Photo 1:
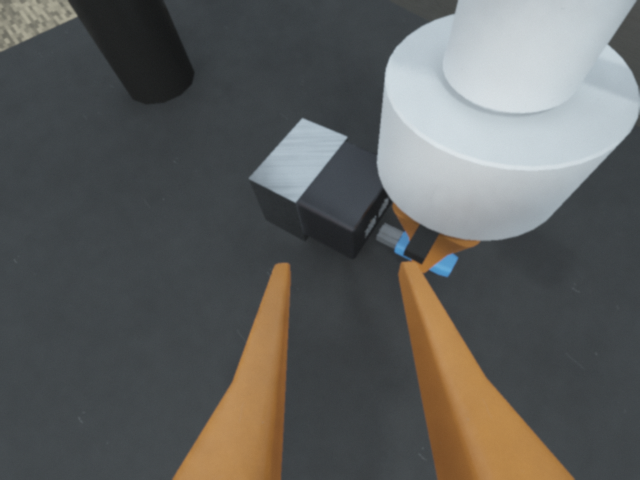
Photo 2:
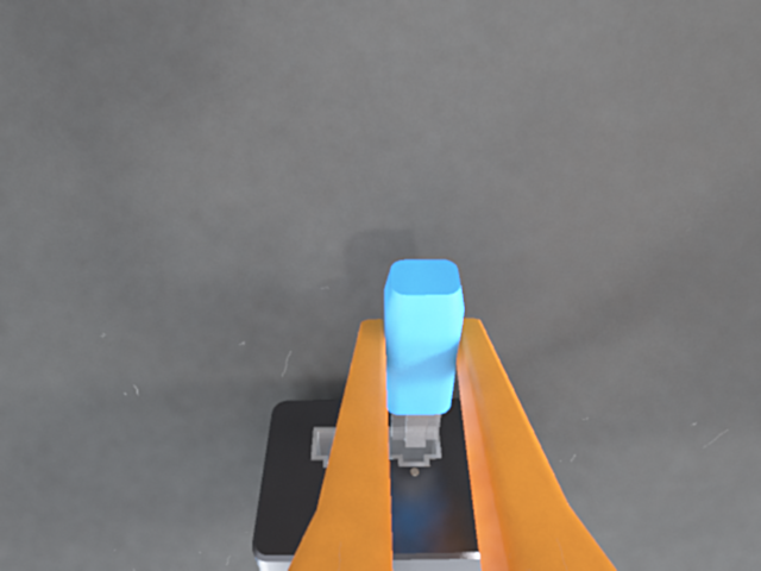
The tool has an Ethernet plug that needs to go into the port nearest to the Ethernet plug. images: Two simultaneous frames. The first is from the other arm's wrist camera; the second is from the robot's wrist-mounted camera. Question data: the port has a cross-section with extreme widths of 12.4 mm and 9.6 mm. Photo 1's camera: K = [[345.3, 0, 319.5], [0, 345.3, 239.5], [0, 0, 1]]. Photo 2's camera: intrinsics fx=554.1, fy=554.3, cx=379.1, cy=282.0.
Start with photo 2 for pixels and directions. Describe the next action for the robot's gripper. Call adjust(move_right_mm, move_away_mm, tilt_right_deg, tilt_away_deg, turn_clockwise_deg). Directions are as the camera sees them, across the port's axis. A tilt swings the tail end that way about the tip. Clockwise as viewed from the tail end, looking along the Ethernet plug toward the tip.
adjust(-0.1, 0.9, 0, 0, 0)
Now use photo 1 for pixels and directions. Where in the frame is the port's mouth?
(370, 227)
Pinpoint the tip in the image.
(380, 231)
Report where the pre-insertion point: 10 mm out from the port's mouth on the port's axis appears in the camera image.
(382, 233)
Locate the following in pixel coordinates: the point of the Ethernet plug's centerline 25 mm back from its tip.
(413, 247)
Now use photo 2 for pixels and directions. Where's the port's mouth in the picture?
(412, 442)
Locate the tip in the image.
(414, 428)
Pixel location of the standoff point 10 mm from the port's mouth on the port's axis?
(414, 421)
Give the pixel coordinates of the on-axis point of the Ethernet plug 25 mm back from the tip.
(418, 368)
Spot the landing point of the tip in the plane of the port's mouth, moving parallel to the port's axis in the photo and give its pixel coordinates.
(412, 445)
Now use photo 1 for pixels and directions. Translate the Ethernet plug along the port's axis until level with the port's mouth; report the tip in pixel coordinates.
(370, 226)
